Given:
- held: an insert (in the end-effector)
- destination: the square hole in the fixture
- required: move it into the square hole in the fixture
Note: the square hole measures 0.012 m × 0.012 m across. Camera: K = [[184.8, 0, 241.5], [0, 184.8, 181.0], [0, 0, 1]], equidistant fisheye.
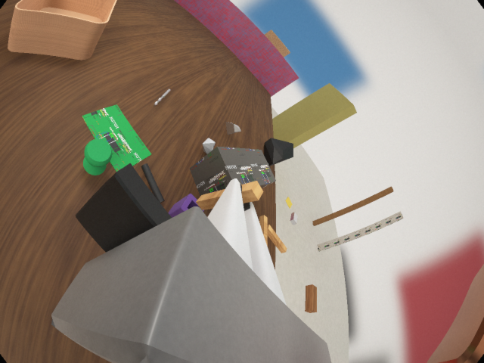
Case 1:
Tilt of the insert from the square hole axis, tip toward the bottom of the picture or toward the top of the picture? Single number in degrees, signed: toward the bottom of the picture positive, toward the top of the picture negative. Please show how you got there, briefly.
Tip at (201, 202)
50 mm back along its center line: (240, 194)
If it were straight, that would be at (239, 181)
The difference has a component of 11.6 px toward the bottom of the picture
At about 1.25 px/mm, that's 11.6 / 1.25 = 9.3 mm
Its back end leans asin(9.3 / 50) = 11° that way, so its tip points toward the top of the picture
So: -11
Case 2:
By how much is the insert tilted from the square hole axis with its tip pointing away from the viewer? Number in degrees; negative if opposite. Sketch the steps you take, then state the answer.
Tip at (201, 202)
50 mm back along its center line: (240, 194)
If it were straight, that would be at (239, 181)
The difference has a component of 4.2 px toward the viewer
At about 0.68 px/mm, that's 4.2 / 0.68 = 6.2 mm
Its back end leans asin(6.2 / 50) = 7° that way, so its tip points away from the viewer
So: 7
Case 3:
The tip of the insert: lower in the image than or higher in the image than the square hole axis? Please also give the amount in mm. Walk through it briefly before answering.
Tip at (201, 202), square hole at (193, 207)
Gap along the axis ≈ 13.4 mm
Pushed straight in, it lands at (193, 207)
Its miss has a component of 0.4 px toward the top of the picture
Scale that way ≈ 0.98 px/mm
Offset = 0.4 / 0.98 = 0.4 mm
So: 0.4 mm higher
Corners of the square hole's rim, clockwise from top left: (192, 199), (200, 207), (195, 215), (187, 207)
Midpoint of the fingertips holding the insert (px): (242, 192)
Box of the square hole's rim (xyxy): [187, 199, 200, 215]
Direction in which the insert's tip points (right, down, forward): [-0.76, 0.21, 0.61]
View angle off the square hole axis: 41°
